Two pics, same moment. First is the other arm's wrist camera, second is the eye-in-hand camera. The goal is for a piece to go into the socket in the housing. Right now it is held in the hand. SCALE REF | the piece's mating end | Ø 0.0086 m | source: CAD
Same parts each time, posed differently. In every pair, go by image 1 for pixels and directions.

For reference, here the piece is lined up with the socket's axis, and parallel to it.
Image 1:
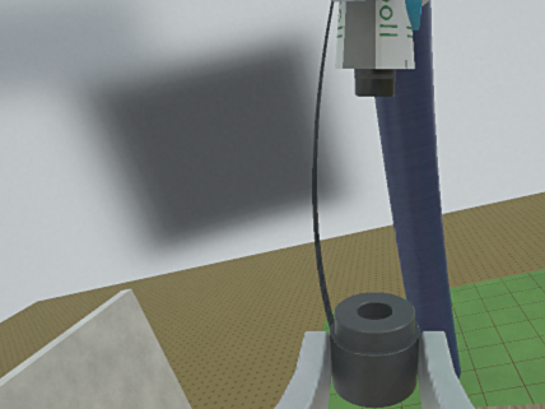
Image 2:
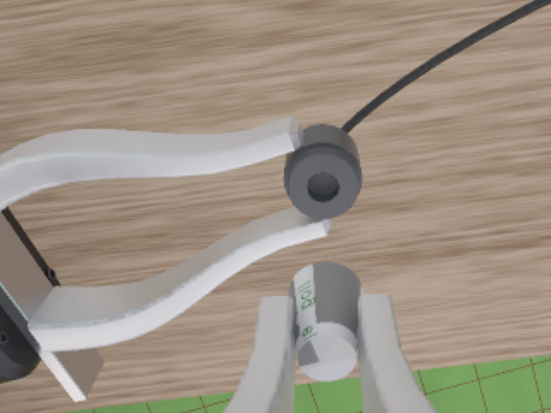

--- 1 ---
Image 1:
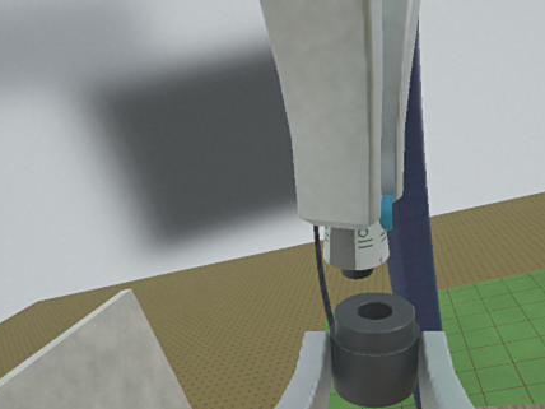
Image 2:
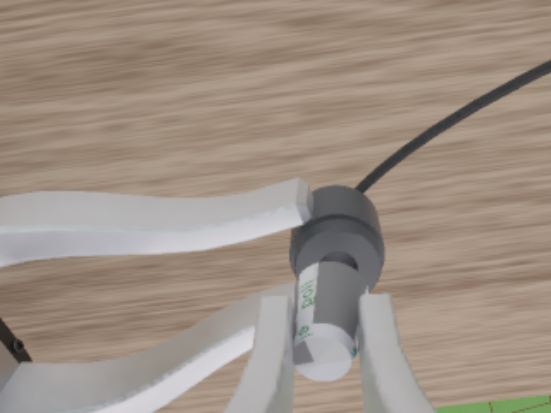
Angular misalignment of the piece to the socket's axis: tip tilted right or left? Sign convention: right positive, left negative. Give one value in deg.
1

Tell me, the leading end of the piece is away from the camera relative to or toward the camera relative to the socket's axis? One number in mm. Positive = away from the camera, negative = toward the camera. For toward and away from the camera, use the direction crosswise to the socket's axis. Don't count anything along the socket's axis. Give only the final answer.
0

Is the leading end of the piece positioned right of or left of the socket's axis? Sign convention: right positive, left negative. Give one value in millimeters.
-5

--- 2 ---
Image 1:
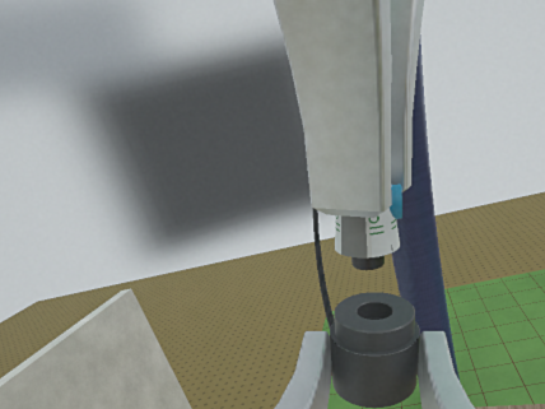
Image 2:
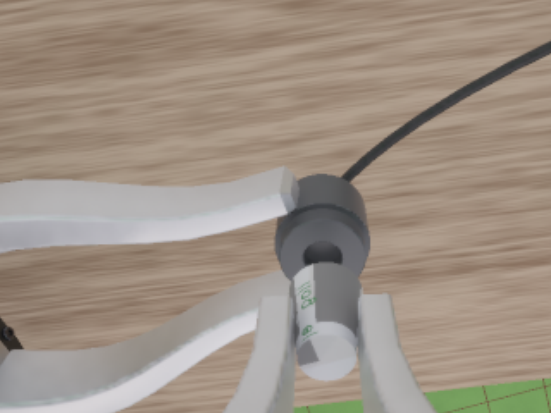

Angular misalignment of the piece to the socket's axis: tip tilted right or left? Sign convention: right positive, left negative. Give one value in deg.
3

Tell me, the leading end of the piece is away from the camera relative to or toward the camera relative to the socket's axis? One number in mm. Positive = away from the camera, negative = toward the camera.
1

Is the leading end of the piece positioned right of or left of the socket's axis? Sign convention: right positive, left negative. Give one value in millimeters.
-2

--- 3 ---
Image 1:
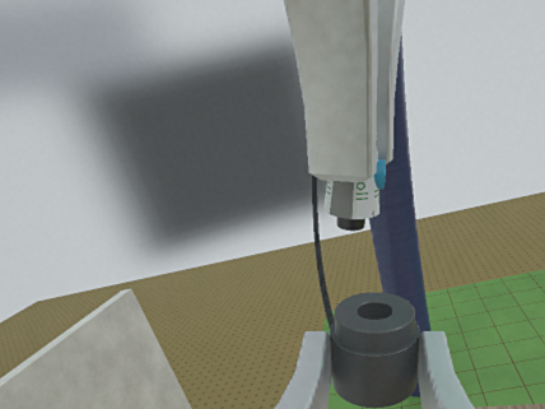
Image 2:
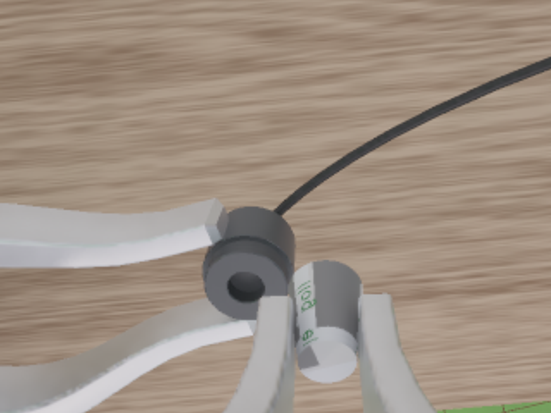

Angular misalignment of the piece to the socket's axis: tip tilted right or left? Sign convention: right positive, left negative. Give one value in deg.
-4

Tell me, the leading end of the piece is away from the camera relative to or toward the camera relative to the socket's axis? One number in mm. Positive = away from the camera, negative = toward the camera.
24

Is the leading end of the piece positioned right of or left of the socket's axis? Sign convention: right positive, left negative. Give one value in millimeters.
-7

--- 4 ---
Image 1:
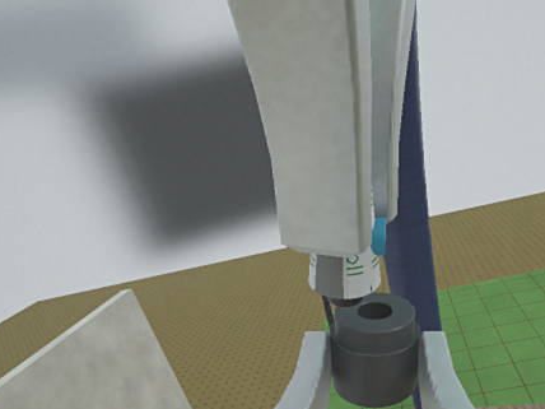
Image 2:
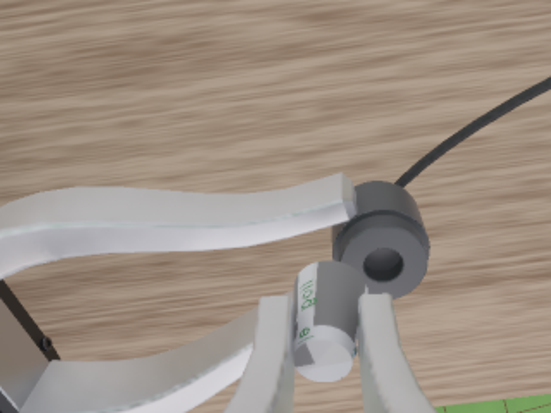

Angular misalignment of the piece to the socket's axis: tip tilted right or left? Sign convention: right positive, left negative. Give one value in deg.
-1

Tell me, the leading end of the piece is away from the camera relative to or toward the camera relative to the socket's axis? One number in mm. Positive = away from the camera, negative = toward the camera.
-11

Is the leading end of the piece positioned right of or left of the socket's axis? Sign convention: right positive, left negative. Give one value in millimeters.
-8
